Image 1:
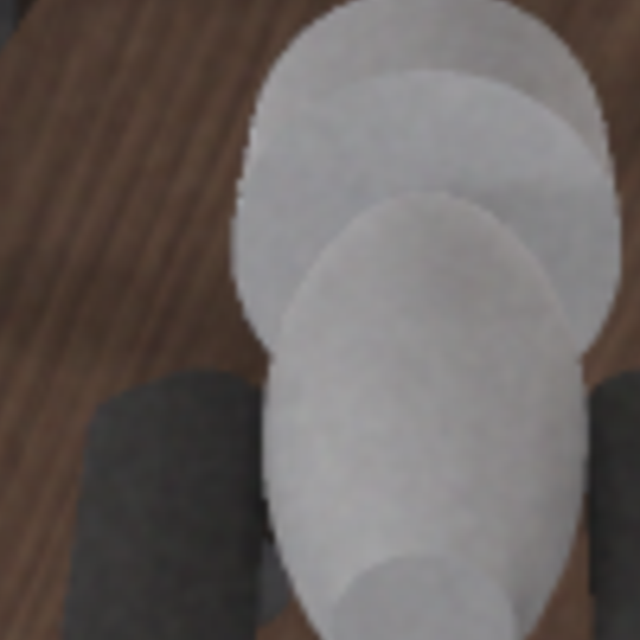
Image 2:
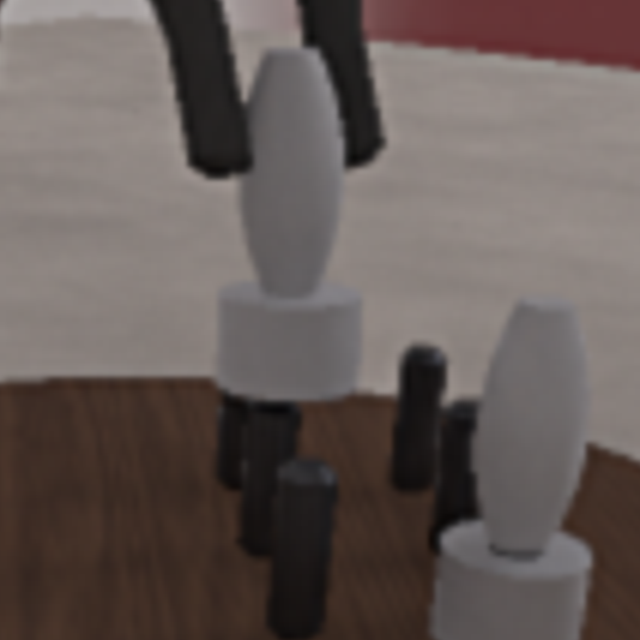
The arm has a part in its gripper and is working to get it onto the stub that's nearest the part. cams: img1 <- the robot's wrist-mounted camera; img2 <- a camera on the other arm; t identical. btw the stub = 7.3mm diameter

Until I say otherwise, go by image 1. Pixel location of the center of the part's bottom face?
(427, 156)
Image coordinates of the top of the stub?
(410, 210)
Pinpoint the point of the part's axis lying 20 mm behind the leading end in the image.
(426, 329)
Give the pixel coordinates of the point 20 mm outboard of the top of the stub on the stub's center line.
(394, 362)
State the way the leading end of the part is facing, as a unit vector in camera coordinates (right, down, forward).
[0.00, -0.53, 0.85]
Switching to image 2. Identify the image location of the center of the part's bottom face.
(287, 384)
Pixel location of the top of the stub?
(275, 396)
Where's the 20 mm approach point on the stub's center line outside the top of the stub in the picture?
(286, 250)
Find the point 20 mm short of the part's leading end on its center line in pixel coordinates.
(290, 234)
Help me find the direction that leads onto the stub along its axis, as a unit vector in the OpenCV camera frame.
[-0.03, 0.96, 0.28]
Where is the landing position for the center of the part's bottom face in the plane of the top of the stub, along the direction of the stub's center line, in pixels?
(286, 405)
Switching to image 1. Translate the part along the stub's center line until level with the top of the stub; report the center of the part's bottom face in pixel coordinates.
(429, 137)
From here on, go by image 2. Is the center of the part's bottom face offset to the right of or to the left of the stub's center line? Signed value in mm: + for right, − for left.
1.5
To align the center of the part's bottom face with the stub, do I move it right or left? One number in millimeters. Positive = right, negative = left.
-1.5
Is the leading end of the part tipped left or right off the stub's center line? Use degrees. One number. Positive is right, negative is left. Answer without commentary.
3
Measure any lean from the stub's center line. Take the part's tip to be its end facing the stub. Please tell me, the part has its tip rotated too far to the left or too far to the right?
Too far to the right.
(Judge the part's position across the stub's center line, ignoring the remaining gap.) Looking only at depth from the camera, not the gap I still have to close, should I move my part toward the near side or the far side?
Toward the far side.
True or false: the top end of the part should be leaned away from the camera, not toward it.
False
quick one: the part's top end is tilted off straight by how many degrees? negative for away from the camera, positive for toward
-2°
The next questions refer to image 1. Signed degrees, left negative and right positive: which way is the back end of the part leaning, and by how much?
+2°
